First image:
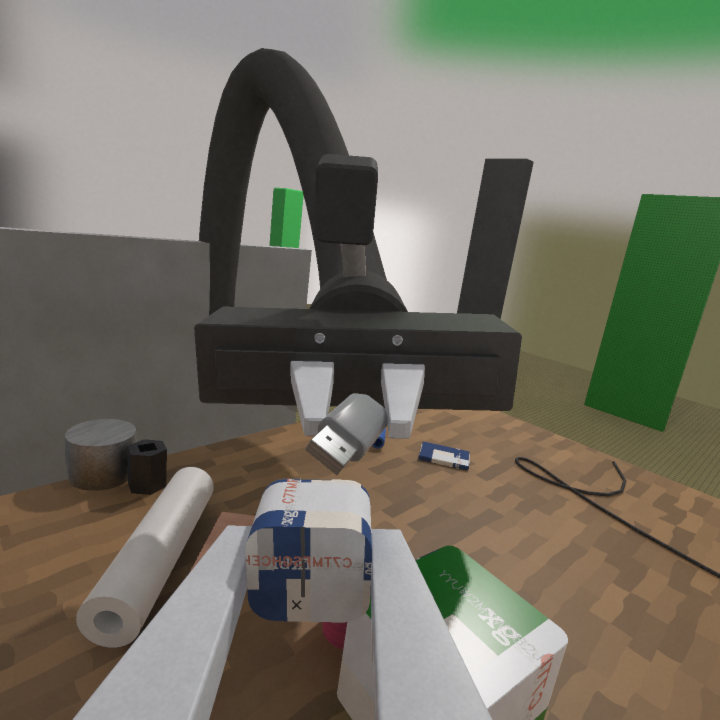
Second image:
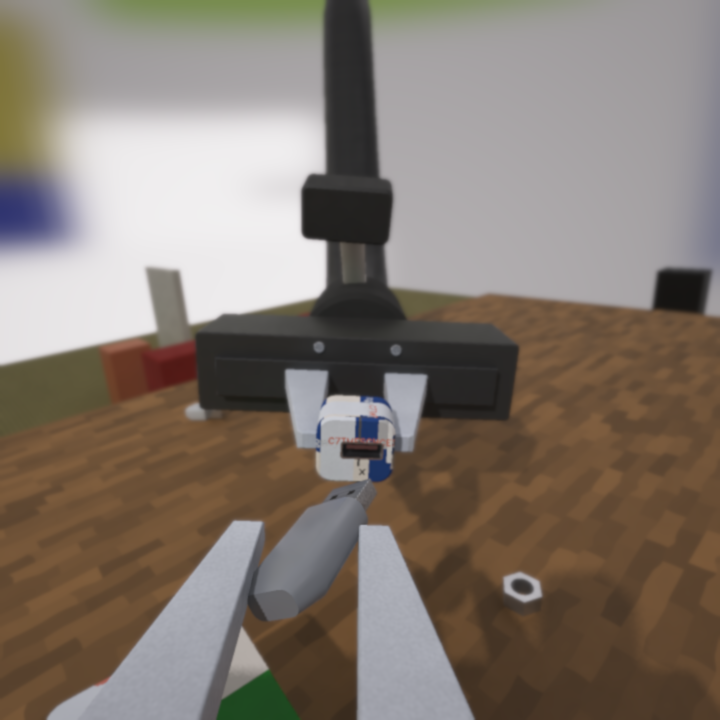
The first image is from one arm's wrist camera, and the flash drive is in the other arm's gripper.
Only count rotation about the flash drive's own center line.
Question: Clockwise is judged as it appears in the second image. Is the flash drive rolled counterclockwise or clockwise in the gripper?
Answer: Counterclockwise

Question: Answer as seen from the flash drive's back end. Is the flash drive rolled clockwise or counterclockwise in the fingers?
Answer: Counterclockwise
